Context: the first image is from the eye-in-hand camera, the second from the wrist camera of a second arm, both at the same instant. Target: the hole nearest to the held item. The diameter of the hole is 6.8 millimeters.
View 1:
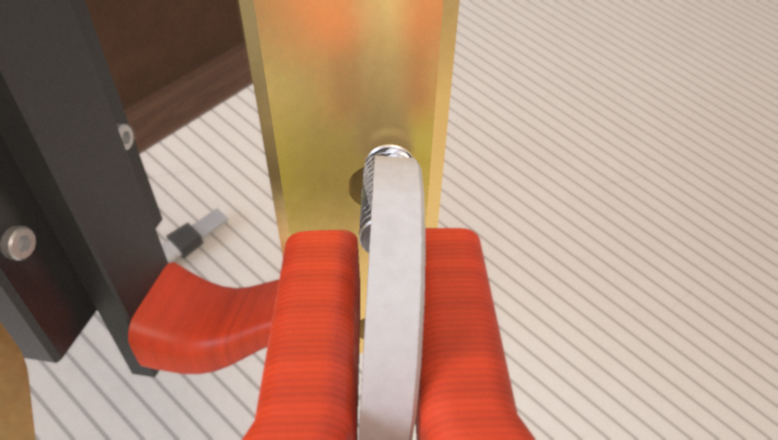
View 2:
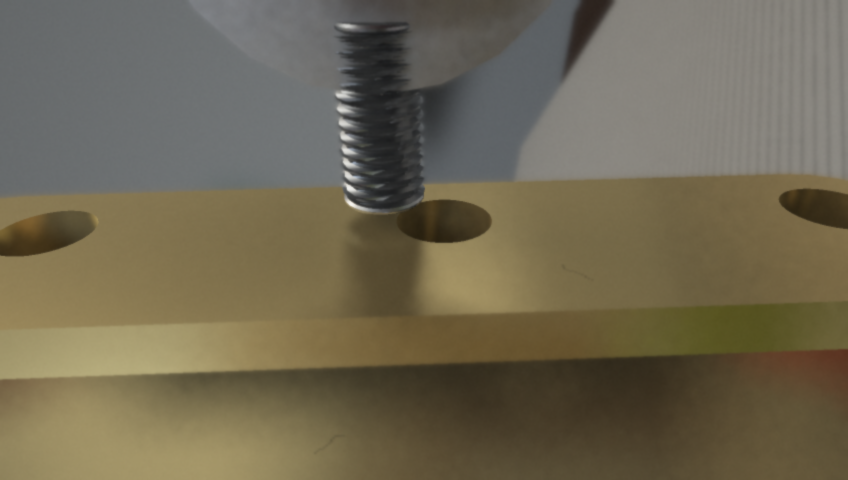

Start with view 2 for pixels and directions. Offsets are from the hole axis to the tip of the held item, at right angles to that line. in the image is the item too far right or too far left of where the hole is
too far left
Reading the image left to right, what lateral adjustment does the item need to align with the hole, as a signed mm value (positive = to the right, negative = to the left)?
+4.2 mm
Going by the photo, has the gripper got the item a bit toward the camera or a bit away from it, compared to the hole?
A bit away from the camera, 1.6 mm.
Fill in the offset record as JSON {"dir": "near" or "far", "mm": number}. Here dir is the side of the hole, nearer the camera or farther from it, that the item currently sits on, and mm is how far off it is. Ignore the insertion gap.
{"dir": "far", "mm": 1.6}
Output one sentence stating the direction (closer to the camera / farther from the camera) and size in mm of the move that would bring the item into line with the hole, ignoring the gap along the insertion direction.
Move it 1.6 mm closer to the camera.
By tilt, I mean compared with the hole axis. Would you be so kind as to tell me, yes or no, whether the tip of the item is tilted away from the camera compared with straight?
Yes
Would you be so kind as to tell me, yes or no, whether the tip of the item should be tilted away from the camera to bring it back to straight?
No
